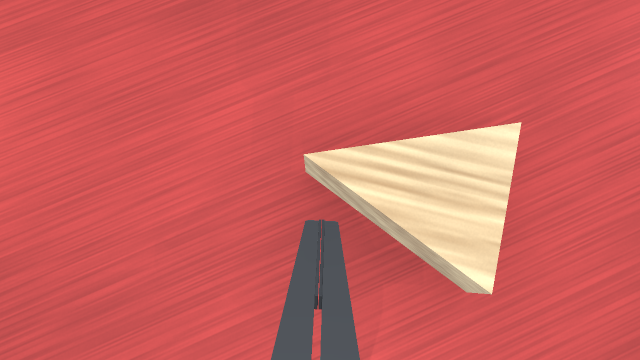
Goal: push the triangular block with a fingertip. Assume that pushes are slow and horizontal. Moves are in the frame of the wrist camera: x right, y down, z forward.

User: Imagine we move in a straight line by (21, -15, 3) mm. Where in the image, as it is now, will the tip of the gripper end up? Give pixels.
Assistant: (380, 182)

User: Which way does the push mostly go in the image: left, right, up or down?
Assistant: right

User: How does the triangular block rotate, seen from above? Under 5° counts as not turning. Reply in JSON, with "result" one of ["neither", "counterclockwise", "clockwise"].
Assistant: {"result": "clockwise"}
